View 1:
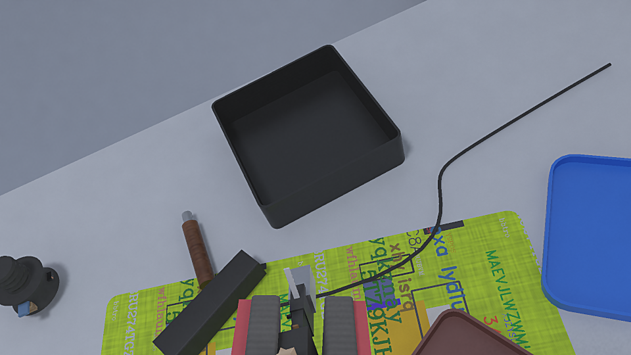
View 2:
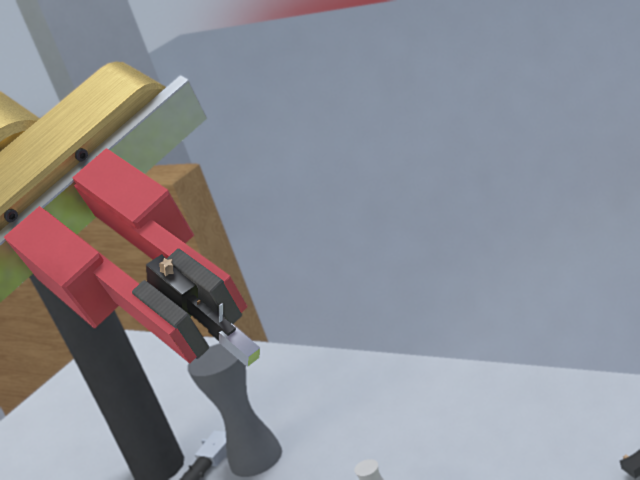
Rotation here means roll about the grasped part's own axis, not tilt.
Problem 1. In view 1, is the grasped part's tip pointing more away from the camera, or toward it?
away

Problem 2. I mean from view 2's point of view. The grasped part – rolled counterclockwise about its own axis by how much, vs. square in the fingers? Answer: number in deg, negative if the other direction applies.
-17

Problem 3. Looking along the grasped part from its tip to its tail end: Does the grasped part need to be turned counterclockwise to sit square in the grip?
yes
